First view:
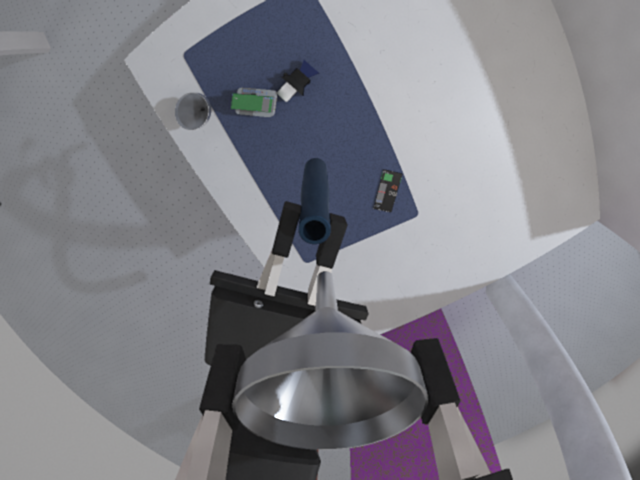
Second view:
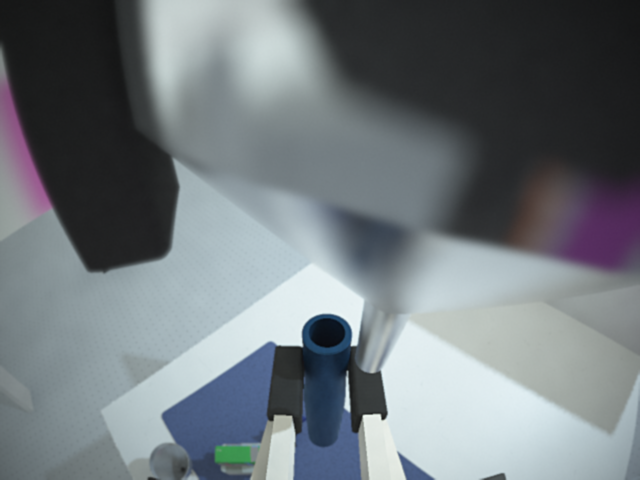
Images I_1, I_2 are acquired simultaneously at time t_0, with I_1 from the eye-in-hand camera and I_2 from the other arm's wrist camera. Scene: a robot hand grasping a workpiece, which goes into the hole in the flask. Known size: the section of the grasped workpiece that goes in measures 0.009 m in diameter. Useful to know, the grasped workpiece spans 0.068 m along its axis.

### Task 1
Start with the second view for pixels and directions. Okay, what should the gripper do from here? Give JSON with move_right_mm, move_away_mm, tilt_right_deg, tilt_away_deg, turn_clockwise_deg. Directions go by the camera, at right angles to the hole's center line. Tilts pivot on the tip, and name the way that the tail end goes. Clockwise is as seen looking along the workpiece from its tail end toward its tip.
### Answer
{"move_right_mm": -11.9, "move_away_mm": 13.9, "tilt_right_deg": -1, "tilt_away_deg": 2, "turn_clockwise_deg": 0}
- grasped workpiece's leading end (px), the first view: [325, 277]
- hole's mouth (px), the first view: [314, 230]
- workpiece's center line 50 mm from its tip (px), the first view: [328, 370]
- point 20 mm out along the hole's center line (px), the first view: [314, 253]
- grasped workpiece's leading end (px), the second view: [370, 358]
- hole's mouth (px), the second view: [327, 332]
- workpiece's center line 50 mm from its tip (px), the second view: [428, 142]
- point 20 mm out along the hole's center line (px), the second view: [328, 284]
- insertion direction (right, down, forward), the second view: [0.00, 0.79, 0.62]
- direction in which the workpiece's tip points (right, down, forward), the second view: [-0.02, 0.76, 0.65]
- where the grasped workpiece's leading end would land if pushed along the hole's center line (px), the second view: [364, 380]
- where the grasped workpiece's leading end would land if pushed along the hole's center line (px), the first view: [324, 263]
